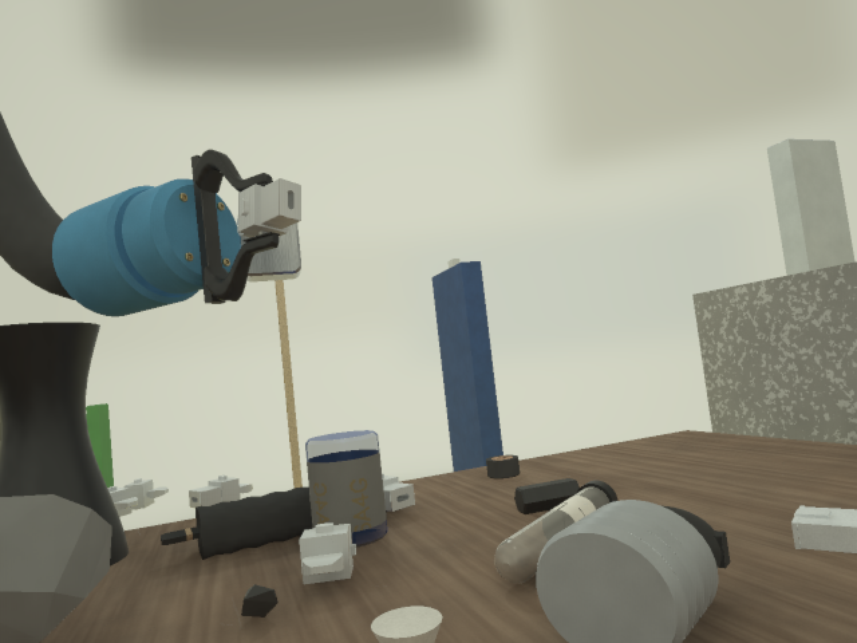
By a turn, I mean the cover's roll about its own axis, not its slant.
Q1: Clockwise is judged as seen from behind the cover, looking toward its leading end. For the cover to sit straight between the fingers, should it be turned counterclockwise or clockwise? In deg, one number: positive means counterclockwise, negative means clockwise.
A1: -7

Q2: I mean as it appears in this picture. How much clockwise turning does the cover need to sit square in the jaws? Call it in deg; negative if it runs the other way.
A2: -7

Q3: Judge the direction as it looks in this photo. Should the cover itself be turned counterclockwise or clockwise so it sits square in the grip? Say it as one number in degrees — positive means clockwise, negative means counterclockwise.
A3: -7

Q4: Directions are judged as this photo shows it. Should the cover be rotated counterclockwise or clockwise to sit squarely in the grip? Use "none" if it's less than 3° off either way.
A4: Counterclockwise
